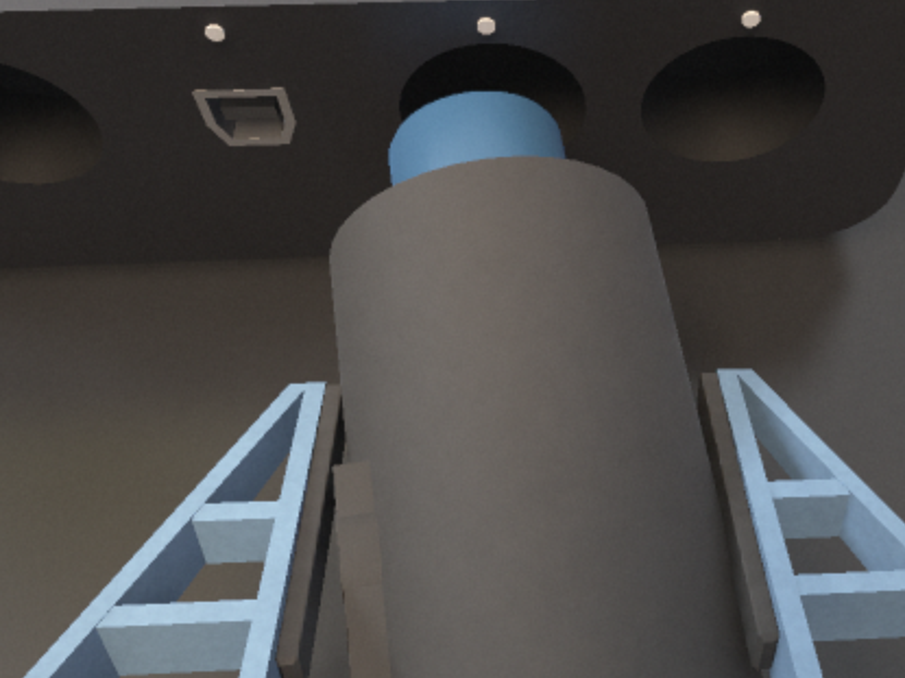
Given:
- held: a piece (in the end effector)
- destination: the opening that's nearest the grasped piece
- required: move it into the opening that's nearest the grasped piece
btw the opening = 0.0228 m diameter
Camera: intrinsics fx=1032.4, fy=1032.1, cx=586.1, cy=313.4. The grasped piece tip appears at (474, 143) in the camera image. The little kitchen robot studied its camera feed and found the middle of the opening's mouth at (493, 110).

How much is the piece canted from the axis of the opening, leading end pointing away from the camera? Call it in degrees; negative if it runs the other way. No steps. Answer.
-4

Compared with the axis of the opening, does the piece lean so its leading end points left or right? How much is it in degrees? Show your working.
Leading end at (474, 143)
50 mm back along its center line: (544, 552)
If it were straight, that would be at (476, 549)
The difference has a component of 68.0 px right
At about 10.23 px/mm, that's 68.0 / 10.23 = 6.6 mm
Its rear end leans asin(6.6 / 50) = 8° that way, so its leading end points left
Final answer: left, 8 degrees
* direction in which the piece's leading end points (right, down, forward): [-0.18, -0.89, 0.42]
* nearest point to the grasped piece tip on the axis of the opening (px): (494, 140)
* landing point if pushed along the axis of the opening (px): (474, 113)
